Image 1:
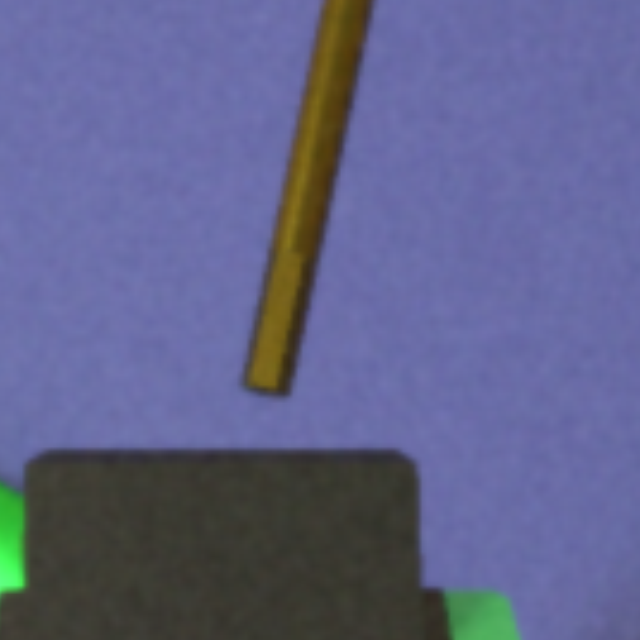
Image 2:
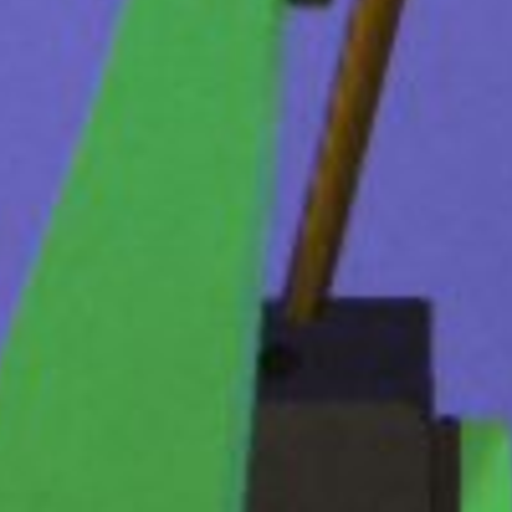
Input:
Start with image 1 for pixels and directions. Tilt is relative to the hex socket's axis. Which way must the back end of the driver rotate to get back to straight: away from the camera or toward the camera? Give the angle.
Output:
Away from the camera, 11°
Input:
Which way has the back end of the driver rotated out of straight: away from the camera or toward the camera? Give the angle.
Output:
Toward the camera, 11°
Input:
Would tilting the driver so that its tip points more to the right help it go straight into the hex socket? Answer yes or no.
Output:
yes
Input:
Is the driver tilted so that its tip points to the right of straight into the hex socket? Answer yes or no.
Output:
no
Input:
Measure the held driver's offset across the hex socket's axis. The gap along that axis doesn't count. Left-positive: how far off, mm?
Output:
-2.2 mm
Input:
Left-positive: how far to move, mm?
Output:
2.2 mm
